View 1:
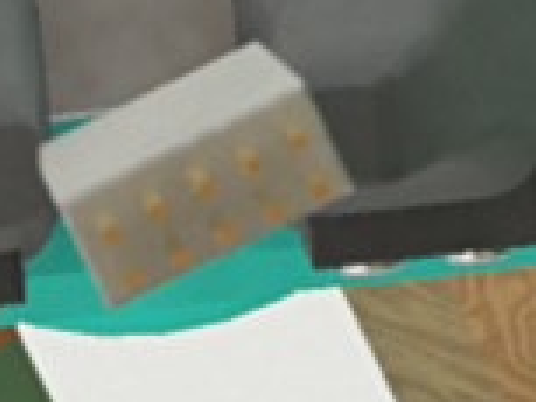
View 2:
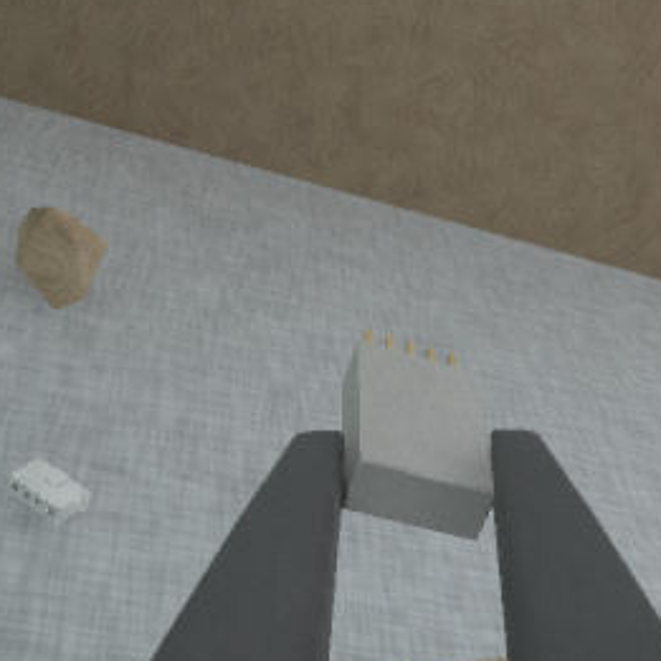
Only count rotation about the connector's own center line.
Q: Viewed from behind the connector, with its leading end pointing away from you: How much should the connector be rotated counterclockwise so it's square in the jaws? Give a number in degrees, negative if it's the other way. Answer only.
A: 19

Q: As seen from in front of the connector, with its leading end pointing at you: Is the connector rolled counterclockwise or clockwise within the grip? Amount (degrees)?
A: counterclockwise, 19 deg

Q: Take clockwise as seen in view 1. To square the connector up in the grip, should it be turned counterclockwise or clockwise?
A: clockwise
